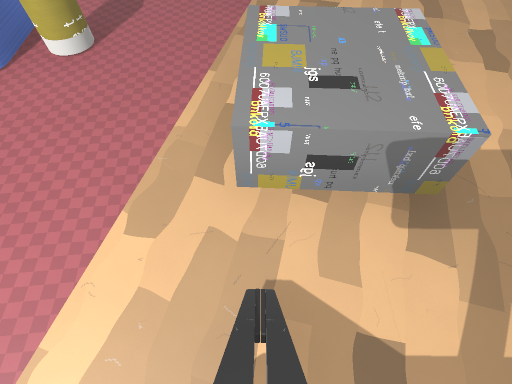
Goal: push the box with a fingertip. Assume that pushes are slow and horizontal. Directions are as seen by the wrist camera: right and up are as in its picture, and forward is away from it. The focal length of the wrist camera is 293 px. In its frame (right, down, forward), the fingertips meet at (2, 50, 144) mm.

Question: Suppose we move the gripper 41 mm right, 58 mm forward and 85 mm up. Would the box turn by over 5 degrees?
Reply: No.

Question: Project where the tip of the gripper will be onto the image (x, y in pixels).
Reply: (318, 141)

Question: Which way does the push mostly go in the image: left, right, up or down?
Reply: up

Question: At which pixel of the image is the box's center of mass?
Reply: (334, 91)

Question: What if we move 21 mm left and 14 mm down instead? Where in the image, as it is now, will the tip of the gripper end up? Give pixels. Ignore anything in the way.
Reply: (217, 319)
